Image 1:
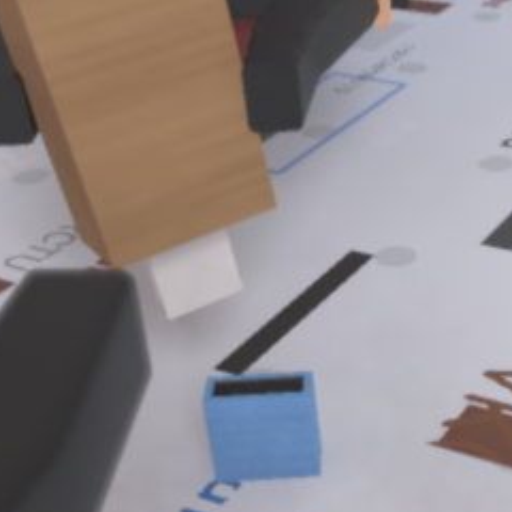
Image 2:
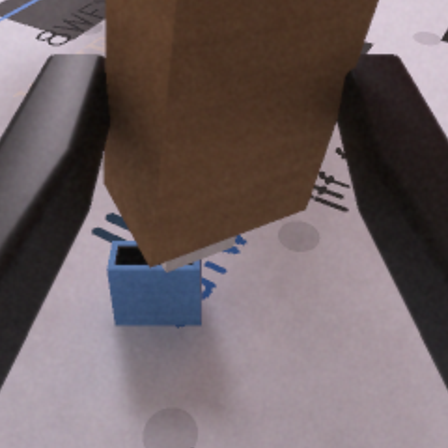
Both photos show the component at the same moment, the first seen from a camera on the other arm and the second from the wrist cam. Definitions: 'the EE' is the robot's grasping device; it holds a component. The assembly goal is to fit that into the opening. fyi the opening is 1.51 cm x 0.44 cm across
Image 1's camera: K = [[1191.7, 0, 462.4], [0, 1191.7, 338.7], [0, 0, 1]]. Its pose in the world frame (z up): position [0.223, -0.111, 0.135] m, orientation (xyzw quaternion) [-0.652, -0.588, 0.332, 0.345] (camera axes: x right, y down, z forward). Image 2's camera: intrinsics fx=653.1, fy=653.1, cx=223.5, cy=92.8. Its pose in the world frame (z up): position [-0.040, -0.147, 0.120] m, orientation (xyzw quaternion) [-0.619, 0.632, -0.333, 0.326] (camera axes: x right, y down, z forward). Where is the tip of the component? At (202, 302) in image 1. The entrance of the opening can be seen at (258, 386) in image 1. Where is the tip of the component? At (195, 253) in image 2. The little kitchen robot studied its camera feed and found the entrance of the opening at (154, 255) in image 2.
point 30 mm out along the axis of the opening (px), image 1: (235, 232)
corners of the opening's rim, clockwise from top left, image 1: (215, 381), (302, 376), (301, 390), (212, 396)
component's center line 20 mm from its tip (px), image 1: (169, 196)
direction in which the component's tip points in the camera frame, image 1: [0.17, 0.86, 0.48]
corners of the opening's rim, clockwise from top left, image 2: (119, 247), (192, 247), (191, 263), (116, 263)
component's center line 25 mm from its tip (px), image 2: (213, 154)
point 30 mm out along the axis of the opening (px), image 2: (144, 139)
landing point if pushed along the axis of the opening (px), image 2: (197, 295)
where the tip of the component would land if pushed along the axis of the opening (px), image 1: (212, 357)

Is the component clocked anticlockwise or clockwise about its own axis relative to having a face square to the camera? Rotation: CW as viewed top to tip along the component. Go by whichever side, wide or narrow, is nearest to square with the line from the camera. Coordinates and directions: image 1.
anticlockwise

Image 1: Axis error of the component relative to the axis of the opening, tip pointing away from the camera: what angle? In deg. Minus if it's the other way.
-5.4

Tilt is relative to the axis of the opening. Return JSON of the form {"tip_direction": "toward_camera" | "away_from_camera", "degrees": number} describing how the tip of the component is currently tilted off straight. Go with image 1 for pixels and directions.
{"tip_direction": "toward_camera", "degrees": 5.4}

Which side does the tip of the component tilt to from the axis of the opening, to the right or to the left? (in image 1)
right

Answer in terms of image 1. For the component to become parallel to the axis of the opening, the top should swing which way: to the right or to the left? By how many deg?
7.1 degrees right

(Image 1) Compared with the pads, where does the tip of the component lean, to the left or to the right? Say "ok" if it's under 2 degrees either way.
right

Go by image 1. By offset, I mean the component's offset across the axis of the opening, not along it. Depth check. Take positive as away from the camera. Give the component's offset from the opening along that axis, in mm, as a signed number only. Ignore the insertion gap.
+11

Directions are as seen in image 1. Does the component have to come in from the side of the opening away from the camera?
Yes

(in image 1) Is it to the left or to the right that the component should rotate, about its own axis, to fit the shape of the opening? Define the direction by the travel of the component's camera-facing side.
left

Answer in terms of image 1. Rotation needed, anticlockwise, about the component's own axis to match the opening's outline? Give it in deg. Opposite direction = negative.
-30.1

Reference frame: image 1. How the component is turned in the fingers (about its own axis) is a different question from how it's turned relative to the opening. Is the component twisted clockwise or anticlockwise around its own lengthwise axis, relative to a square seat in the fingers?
anticlockwise
